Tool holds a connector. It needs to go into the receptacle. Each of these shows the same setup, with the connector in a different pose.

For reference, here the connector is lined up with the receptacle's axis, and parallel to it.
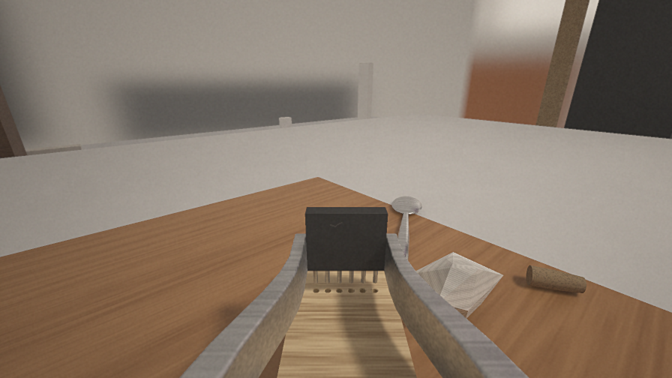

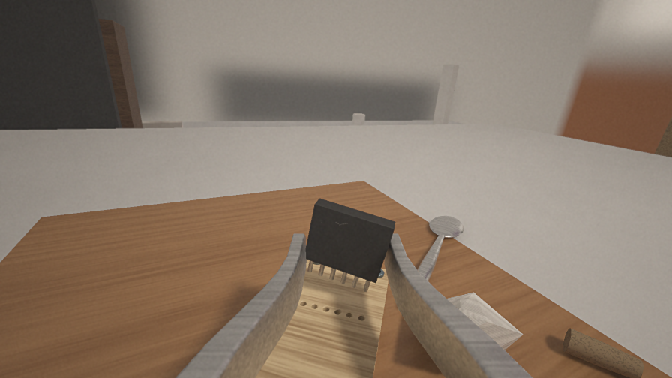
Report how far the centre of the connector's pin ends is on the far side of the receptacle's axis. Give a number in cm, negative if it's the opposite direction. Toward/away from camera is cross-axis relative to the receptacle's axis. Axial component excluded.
+0.78
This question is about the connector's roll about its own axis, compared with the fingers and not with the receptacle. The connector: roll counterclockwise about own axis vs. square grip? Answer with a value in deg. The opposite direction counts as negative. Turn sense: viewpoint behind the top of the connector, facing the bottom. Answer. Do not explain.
-15
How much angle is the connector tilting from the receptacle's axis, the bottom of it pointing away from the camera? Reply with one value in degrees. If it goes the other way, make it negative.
+2
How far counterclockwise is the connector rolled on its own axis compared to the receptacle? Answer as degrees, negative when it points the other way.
0
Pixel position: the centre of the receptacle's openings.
(331, 310)
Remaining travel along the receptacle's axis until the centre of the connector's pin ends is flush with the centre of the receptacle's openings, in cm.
0.93 cm

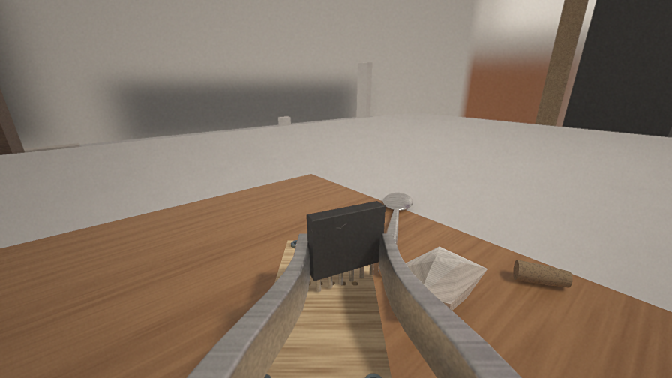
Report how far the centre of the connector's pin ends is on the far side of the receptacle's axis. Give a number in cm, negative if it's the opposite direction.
-0.02
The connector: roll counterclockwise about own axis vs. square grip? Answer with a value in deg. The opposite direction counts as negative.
+26
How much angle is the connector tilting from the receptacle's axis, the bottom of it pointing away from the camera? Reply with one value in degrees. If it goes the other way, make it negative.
0
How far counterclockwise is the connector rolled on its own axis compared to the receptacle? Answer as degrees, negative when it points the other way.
+26
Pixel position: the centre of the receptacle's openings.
(325, 283)
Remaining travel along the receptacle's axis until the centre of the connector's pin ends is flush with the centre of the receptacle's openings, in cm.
0.07 cm

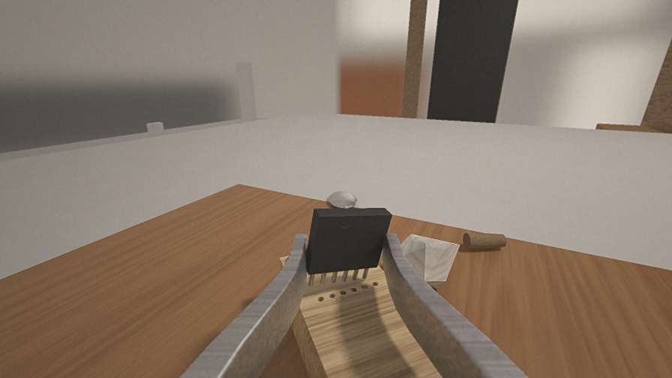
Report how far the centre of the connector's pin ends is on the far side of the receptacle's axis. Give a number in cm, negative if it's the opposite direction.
+0.21
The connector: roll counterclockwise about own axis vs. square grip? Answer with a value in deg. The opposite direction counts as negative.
+22
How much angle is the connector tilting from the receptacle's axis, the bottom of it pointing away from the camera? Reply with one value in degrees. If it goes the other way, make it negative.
+1
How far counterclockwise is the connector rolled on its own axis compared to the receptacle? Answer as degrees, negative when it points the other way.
0
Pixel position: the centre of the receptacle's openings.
(348, 290)
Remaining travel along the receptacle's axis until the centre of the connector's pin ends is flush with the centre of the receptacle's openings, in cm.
0.33 cm

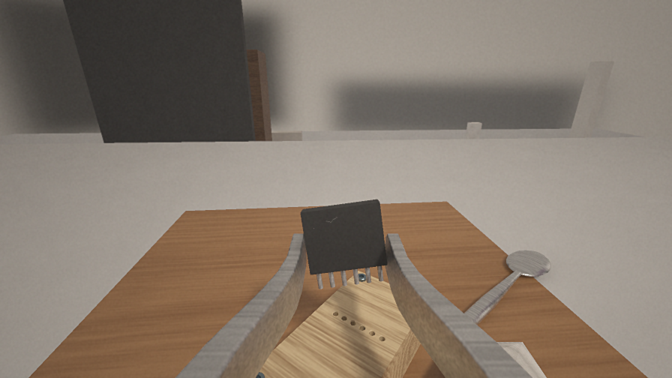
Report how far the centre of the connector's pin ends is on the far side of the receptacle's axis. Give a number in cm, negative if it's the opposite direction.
-0.53
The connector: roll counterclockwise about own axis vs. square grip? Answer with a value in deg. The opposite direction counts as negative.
-1
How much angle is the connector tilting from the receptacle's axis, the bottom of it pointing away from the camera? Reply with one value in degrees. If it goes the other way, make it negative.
-12
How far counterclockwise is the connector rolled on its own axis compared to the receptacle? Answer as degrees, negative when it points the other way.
+36
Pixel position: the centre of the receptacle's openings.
(357, 325)
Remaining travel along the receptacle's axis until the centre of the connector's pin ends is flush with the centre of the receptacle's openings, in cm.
2.74 cm

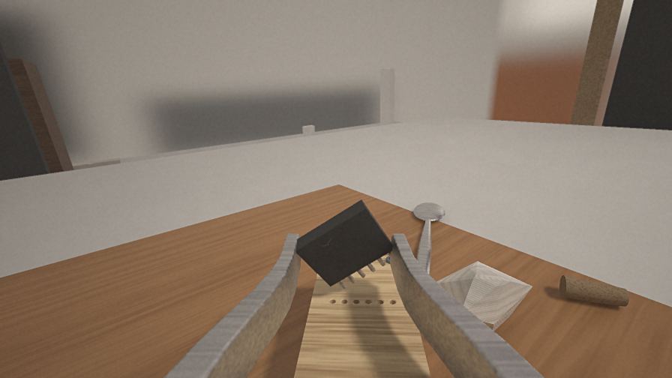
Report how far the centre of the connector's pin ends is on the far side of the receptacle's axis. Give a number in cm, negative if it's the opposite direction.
+0.76
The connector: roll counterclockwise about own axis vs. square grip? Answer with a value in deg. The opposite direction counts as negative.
+13
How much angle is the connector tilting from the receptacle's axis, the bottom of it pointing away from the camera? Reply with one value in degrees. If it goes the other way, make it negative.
+20
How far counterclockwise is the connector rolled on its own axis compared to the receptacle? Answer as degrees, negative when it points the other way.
+11
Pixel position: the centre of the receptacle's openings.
(362, 301)
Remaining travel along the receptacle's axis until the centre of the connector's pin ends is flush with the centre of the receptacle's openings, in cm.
0.89 cm

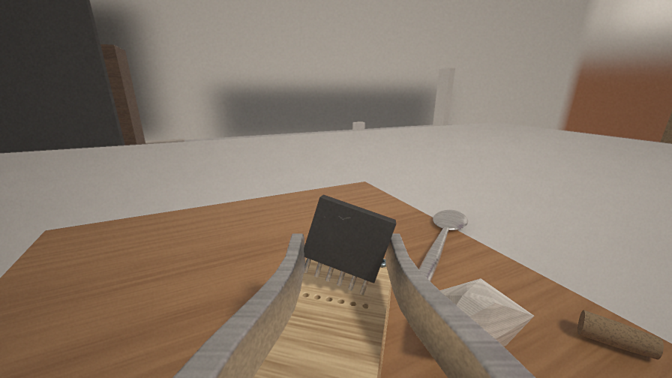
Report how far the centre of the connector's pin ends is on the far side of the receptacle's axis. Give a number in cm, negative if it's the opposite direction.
+0.52
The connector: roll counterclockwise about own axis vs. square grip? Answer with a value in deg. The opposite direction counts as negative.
-10
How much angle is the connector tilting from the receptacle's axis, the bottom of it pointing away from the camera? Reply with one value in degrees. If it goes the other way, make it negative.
-8
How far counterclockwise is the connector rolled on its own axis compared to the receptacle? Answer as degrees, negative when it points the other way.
+3
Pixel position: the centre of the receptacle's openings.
(335, 300)
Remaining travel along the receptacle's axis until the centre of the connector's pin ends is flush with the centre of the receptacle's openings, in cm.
0.46 cm

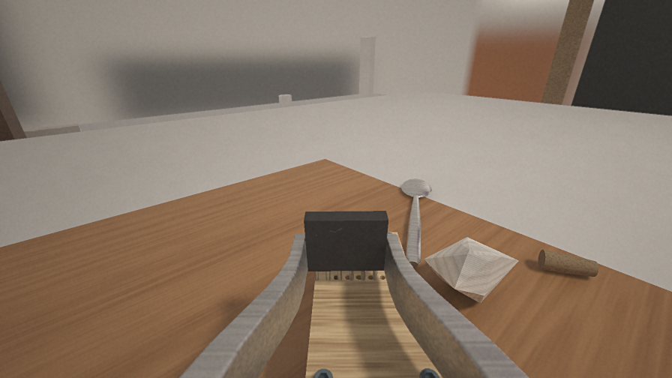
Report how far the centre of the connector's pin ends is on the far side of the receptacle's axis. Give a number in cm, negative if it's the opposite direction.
-0.20
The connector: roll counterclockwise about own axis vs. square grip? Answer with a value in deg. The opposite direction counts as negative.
0
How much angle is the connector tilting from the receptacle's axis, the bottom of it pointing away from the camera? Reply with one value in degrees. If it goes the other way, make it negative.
+5
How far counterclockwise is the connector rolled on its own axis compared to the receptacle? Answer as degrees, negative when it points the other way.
0
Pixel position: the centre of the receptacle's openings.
(365, 277)
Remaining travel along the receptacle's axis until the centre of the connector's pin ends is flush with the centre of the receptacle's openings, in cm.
0.03 cm
